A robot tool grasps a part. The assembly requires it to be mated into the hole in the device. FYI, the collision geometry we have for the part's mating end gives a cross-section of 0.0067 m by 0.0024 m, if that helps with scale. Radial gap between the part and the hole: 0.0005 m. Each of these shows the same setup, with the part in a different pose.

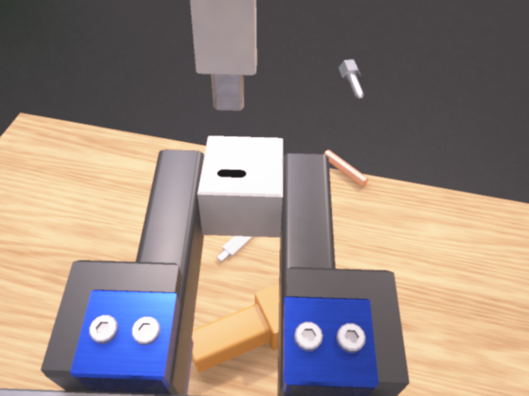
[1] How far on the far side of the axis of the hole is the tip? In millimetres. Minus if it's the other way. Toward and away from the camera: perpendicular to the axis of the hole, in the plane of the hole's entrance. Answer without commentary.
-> 0
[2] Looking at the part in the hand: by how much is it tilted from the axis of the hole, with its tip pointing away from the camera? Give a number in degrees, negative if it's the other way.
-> 0
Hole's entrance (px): (231, 173)
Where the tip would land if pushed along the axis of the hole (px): (231, 173)
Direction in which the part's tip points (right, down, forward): [-0.02, 0.70, 0.71]

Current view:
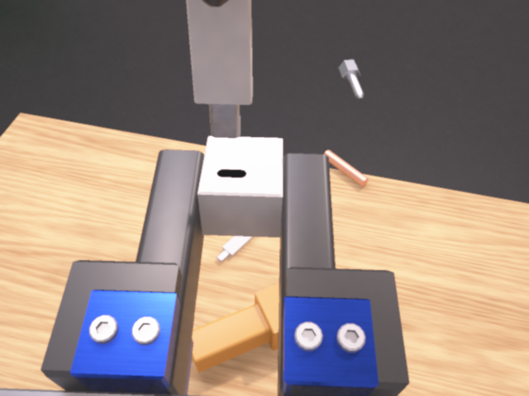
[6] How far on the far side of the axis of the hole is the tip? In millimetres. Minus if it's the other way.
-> -2
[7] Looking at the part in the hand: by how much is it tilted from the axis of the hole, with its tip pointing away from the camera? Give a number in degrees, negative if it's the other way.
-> -3
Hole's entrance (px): (231, 173)
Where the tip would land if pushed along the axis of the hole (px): (228, 178)
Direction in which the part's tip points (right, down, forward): [-0.02, 0.74, 0.67]

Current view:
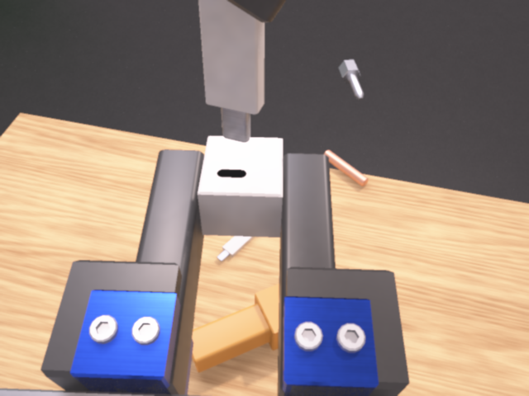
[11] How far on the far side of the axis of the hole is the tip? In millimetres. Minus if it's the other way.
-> 0
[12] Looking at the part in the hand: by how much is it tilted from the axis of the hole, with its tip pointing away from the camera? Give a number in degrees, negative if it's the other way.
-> 0
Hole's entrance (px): (231, 173)
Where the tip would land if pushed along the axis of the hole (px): (237, 174)
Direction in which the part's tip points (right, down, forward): [-0.02, 0.70, 0.71]

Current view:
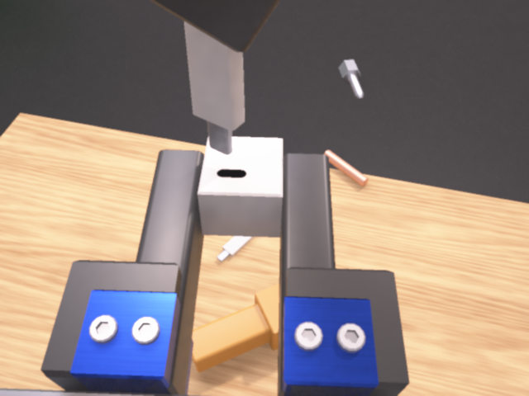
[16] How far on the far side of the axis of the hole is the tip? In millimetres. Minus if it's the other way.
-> 5
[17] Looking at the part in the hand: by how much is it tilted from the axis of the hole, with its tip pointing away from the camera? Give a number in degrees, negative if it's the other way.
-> 0
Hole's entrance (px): (231, 173)
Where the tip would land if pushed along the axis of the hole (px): (221, 162)
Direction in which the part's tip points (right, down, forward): [-0.02, 0.70, 0.71]

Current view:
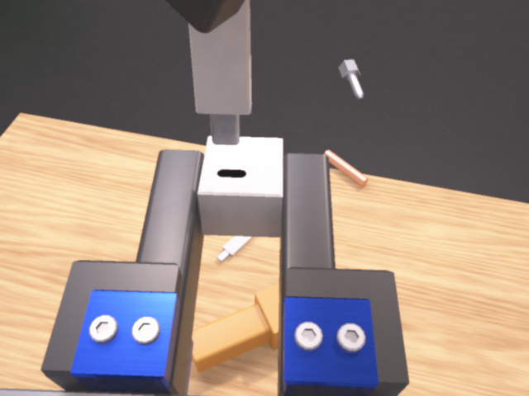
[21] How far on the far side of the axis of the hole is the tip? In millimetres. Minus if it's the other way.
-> 1
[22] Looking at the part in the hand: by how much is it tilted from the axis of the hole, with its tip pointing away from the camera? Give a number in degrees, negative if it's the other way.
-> -2
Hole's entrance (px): (231, 173)
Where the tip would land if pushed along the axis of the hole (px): (227, 170)
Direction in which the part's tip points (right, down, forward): [-0.02, 0.72, 0.69]
